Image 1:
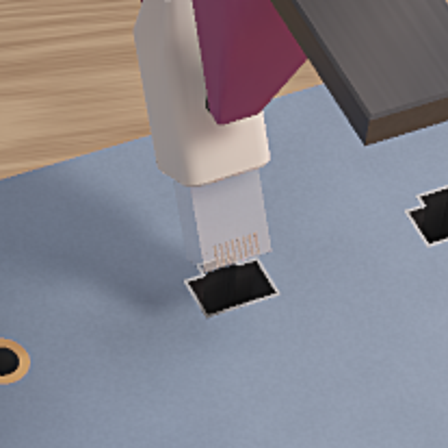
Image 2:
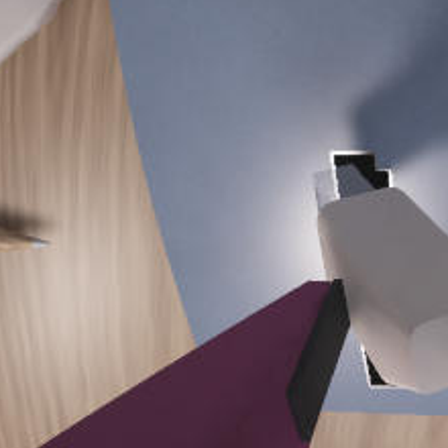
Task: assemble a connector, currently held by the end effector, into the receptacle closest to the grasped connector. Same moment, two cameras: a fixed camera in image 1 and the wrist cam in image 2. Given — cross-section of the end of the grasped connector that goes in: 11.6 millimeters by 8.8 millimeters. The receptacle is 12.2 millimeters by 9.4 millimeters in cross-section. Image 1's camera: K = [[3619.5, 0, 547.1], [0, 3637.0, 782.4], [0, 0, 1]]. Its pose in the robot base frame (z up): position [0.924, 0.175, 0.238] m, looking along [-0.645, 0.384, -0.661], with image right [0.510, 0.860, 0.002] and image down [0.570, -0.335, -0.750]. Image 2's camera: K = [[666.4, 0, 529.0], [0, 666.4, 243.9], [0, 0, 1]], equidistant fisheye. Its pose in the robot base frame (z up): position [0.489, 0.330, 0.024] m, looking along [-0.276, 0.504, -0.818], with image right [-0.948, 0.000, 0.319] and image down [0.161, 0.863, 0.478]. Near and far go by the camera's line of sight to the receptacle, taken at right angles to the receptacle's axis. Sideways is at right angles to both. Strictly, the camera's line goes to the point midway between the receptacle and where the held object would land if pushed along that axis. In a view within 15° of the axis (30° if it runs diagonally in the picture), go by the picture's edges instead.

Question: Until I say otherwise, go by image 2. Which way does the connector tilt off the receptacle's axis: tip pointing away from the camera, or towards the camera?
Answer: Away
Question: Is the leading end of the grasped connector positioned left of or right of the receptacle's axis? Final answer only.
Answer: Left
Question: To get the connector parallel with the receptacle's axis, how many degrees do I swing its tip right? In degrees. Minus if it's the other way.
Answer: 25
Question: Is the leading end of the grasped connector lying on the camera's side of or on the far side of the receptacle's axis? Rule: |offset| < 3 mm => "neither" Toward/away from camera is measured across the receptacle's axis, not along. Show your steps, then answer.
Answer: Image 2: tip at [336, 201], receptacle at [357, 186]
Image 1: tip at [229, 256], receptacle at [232, 287]
Let g be the gap along the axis, d the offset away from image 2's camera, and s the offset to the right in image 2
s ≈ -1.9 mm
In image 2 it looks 3.6 mm out along the axis: 0.48 g + 0.87 d + 0.01 s = 3.6
In image 1 it looks 4.6 mm out along the axis: 0.64 g + 0.76 s = 4.6
Solving: g = 9.4 mm, d = -1.1 mm
Final answer: neither
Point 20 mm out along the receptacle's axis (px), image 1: [244, 203]
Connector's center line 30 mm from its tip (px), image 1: [198, 73]
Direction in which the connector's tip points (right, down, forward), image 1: [0.11, 0.85, 0.51]
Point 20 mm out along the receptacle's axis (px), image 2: [327, 245]
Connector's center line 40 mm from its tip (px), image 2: [437, 335]
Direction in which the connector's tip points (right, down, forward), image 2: [-0.51, -0.42, 0.75]
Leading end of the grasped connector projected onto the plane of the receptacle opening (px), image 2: [350, 176]
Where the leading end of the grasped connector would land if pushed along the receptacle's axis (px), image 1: [224, 296]
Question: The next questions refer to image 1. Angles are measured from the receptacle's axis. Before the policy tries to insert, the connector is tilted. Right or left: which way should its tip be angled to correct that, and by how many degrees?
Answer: Left, 17 degrees
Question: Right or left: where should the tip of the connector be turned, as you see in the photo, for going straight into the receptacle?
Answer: left
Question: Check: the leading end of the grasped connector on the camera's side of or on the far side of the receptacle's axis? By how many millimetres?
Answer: Camera's side, 1.9 mm
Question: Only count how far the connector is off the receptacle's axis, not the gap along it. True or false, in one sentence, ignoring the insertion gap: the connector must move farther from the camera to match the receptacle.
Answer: True, it must move farther from the camera.
